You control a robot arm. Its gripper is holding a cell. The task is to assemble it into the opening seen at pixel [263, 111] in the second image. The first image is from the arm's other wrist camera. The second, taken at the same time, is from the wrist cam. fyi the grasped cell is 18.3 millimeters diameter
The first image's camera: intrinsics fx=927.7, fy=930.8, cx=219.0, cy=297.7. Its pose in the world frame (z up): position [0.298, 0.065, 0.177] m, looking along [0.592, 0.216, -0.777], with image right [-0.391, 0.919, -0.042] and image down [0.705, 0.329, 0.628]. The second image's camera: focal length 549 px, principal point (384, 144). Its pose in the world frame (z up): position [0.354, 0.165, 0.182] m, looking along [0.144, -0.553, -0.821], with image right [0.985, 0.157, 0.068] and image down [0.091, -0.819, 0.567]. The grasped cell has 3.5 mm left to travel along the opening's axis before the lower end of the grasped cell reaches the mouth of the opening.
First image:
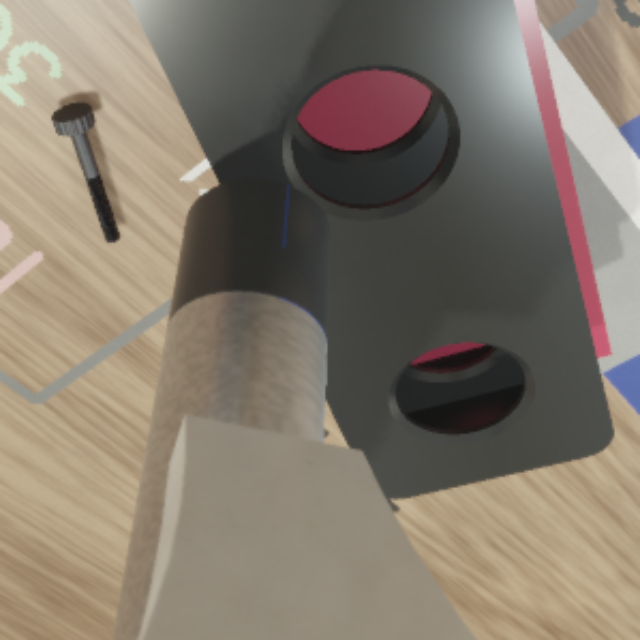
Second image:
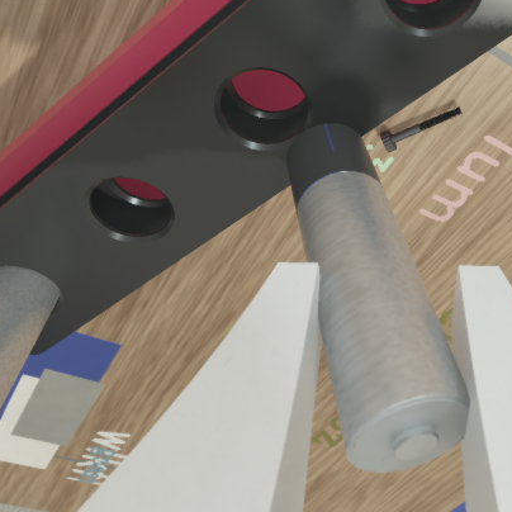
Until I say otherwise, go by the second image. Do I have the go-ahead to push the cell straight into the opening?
Not yet. Swing the cell's tail end 11° left, pivoting on its tip. Move the cell 0.015 m left and 0.008 m toward the camera. Then guide it straight in.
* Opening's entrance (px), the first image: (370, 147)
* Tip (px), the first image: (257, 231)
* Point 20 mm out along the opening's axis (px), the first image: (386, 244)
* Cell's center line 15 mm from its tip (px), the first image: (247, 324)
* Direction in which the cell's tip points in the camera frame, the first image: [0.10, -0.76, 0.64]
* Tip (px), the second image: (326, 156)
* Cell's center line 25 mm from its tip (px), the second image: (349, 232)
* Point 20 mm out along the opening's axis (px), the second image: (252, 165)
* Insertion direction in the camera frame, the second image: [-0.07, -0.57, 0.82]
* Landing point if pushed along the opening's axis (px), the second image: (326, 147)
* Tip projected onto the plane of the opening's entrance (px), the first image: (257, 215)

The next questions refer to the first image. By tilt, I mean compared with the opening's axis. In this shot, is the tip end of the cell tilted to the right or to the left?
It's tilted to the right.

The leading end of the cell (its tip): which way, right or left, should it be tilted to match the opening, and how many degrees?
Left, 5°
